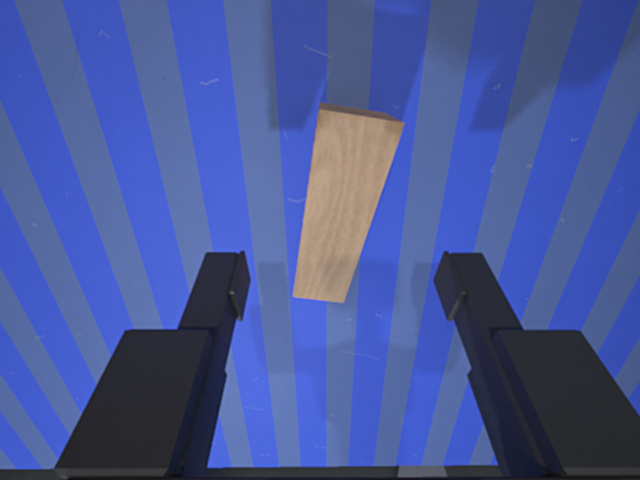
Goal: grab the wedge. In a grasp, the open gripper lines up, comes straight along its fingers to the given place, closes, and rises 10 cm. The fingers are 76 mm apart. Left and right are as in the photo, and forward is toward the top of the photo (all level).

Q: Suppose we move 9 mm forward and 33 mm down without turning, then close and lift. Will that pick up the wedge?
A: No

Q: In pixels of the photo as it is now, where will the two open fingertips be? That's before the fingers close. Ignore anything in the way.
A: (259, 213) and (417, 213)

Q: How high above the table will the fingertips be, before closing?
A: 25 mm
